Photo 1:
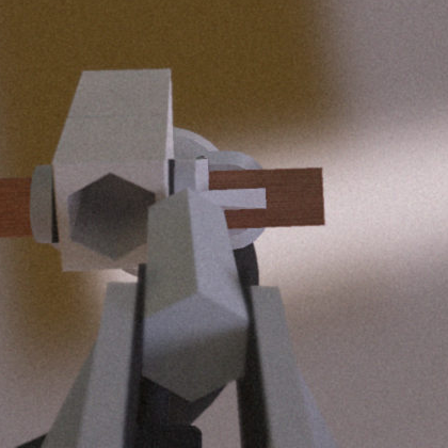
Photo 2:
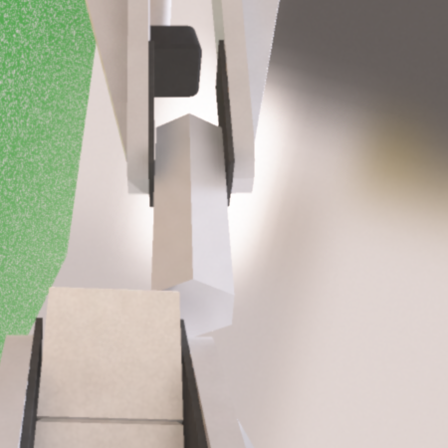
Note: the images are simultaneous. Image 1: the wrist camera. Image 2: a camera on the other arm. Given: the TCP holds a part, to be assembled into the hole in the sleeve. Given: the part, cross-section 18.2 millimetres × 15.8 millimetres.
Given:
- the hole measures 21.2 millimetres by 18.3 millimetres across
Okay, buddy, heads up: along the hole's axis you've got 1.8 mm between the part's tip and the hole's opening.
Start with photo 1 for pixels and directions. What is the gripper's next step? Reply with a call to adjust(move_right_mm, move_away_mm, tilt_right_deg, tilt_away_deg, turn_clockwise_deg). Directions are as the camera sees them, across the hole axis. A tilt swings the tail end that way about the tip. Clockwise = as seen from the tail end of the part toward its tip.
adjust(-15.4, -0.5, -1, 11, -5)
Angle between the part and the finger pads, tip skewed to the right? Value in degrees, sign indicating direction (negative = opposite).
-1
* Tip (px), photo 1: (184, 228)
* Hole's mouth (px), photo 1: (112, 217)
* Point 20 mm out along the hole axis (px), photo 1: (103, 272)
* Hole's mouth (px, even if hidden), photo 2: (112, 320)
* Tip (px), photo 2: (192, 309)
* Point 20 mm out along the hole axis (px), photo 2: (115, 232)
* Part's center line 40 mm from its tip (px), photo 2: (189, 169)
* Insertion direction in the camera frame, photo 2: [0.00, 0.76, -0.65]
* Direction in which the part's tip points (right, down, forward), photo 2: [-0.03, 0.63, -0.78]
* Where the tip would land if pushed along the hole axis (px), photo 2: (192, 318)
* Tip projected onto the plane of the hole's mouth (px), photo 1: (184, 223)
